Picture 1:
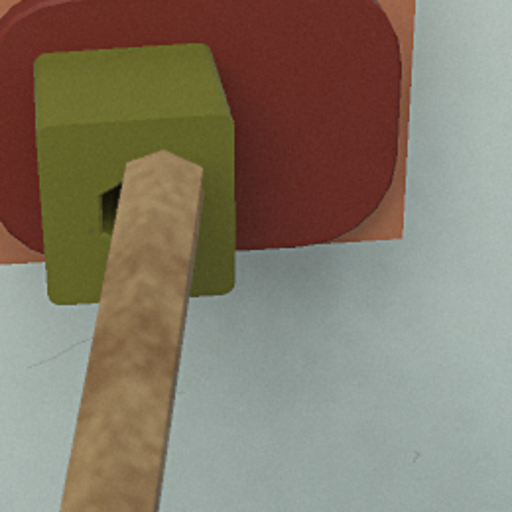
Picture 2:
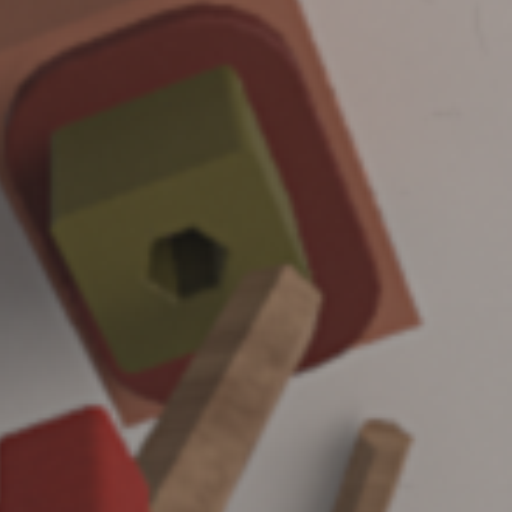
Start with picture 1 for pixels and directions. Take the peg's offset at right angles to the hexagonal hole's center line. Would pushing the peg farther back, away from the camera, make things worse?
No
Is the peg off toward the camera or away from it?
toward
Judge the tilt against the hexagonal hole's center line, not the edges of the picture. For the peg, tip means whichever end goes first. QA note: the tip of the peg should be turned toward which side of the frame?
Left
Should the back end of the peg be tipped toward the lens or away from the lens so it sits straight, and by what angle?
Toward the lens, 17°
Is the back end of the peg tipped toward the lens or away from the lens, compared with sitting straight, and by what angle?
Away from the lens, 17°
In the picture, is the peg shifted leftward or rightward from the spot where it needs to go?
It's shifted rightward.
